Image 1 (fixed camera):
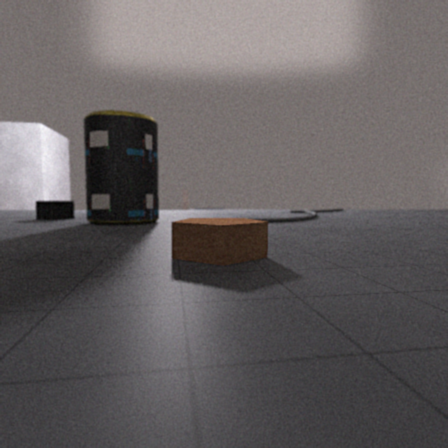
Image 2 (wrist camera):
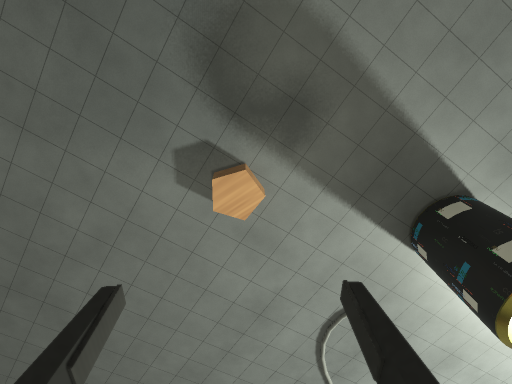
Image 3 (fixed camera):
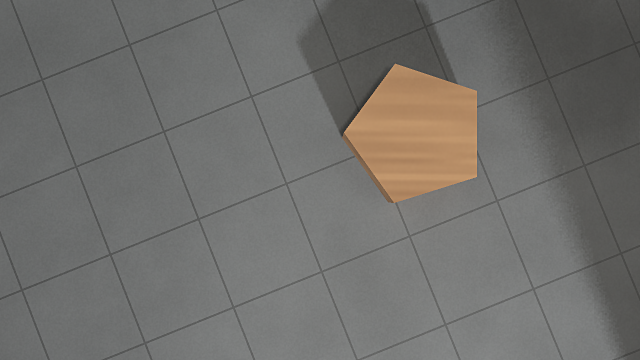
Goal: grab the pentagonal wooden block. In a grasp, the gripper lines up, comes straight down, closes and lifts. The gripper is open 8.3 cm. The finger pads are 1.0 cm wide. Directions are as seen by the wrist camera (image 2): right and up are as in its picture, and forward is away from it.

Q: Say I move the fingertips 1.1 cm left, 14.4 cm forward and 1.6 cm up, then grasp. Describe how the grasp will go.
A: It slips out as the fingers close.

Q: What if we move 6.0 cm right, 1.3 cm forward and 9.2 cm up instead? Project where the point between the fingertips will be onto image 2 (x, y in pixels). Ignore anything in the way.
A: (376, 67)

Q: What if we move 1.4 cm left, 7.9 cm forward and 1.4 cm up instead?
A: (222, 227)

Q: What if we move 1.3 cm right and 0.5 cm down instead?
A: (268, 303)

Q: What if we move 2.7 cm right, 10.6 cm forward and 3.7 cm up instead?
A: (280, 194)

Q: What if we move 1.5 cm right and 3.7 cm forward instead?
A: (268, 266)

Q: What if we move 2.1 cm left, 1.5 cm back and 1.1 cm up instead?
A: (167, 275)

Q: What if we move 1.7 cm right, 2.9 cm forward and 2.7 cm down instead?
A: (273, 325)
